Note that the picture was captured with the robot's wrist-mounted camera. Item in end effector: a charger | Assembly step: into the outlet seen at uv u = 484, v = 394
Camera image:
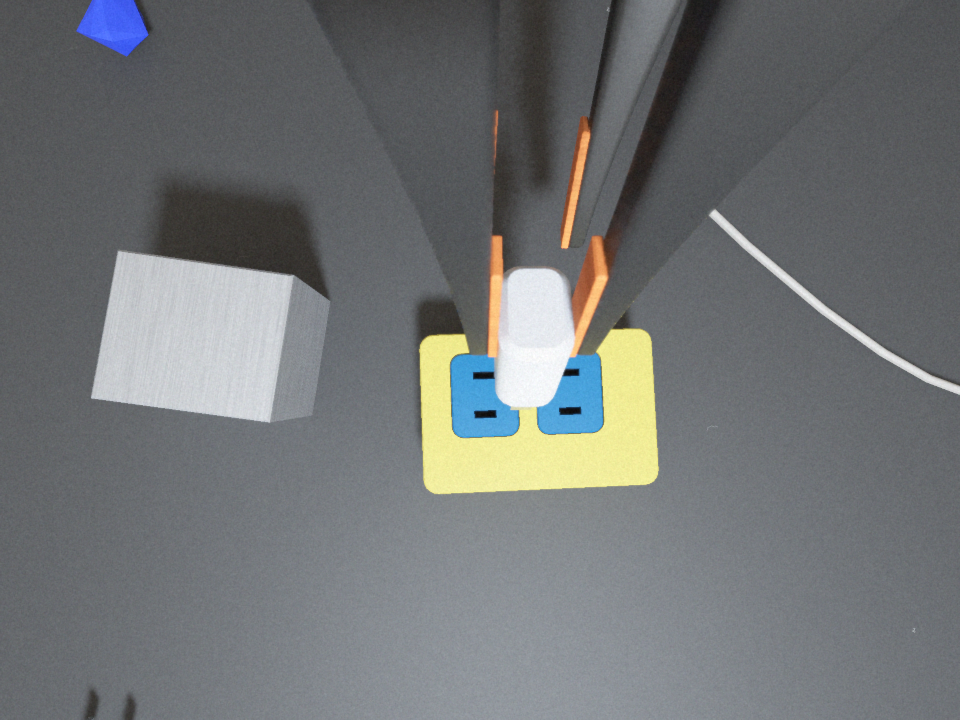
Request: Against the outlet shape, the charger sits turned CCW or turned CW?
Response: CW
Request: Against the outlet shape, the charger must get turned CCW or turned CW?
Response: CCW
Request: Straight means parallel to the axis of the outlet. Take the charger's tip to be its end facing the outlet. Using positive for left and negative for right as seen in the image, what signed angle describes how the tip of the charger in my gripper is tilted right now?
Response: -2°
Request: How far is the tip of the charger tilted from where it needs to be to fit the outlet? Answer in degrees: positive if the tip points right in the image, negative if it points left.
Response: +2°
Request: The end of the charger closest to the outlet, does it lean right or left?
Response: It leans right.
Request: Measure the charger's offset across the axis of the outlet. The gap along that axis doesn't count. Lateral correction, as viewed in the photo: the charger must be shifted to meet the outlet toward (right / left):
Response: Left
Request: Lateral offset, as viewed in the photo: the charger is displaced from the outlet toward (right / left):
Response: Right
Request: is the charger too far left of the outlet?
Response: no
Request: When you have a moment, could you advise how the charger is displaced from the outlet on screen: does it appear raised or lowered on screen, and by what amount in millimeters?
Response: Raised, 2.0 mm
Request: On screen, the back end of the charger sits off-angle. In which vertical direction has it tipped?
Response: Up
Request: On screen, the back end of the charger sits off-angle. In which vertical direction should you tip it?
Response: Down
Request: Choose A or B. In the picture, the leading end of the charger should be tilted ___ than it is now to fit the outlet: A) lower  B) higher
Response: B
